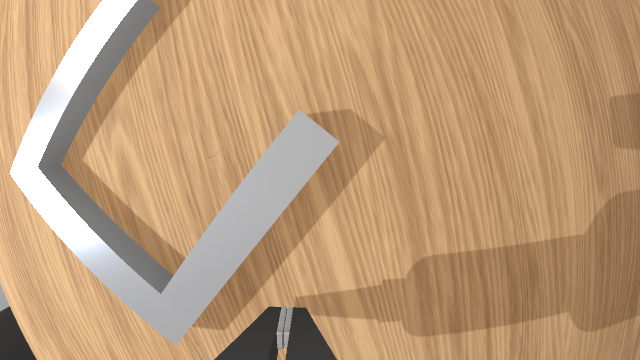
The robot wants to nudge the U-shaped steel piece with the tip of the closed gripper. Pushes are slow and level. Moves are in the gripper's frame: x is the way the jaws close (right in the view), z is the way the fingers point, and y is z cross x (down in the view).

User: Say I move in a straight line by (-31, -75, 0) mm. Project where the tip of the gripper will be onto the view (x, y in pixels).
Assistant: (203, 123)

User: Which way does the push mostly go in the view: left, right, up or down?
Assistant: up

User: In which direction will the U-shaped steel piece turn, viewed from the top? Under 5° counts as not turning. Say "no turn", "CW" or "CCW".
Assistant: CCW
